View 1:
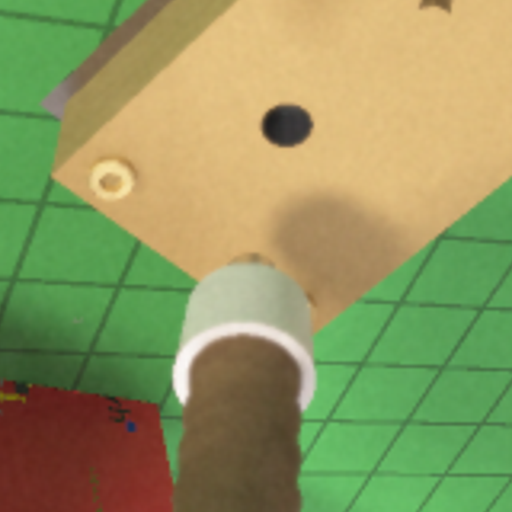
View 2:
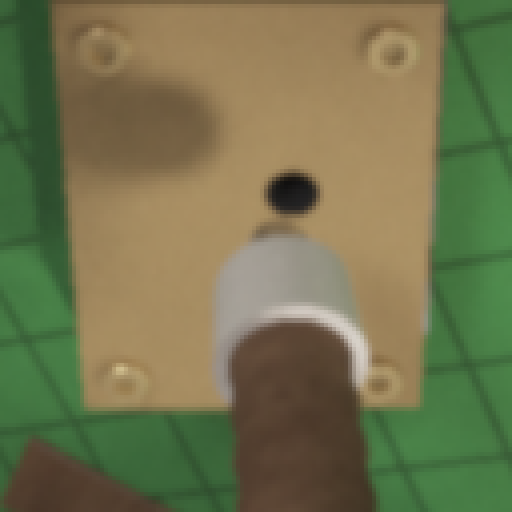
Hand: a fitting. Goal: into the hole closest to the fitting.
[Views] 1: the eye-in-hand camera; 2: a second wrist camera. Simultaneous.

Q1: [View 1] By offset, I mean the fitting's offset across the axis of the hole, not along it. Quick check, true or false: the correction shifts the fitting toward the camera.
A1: True
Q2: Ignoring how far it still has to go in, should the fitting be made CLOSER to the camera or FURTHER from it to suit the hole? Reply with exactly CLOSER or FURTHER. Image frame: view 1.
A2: CLOSER
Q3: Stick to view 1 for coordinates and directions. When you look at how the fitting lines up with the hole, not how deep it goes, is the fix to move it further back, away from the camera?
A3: No
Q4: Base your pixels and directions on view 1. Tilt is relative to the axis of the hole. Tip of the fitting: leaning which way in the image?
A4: Right
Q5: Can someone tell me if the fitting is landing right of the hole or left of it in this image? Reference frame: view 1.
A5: It's landing left of it.
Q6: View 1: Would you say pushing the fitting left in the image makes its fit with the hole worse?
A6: Yes
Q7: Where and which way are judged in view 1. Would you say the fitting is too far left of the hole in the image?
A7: Yes
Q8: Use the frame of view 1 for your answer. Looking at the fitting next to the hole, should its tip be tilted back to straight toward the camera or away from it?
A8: Its tip should be tilted back toward the camera.
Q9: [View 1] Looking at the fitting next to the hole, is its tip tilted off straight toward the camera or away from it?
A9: Its tip is tilted off away from the camera.
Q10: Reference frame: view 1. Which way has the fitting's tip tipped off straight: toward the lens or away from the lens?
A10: Away from the lens, by 4°.
